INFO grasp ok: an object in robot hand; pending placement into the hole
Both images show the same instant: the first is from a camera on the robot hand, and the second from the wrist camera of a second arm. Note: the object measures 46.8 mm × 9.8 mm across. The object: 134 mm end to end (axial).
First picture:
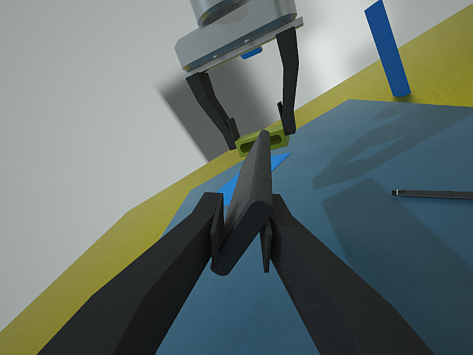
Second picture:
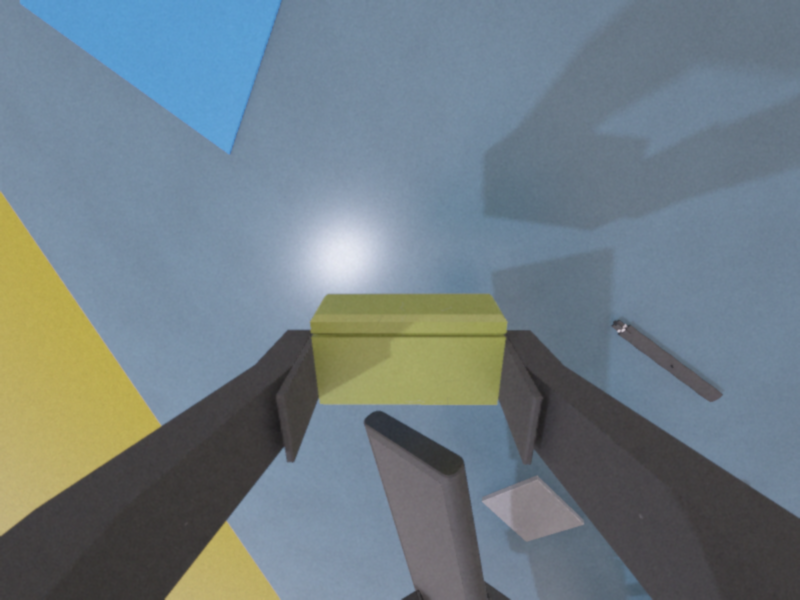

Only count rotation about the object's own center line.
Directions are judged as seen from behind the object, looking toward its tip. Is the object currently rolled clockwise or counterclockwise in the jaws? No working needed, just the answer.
Clockwise
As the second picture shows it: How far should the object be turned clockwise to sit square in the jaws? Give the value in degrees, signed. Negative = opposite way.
+26
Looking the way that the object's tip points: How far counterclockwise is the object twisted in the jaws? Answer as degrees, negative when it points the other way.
-26
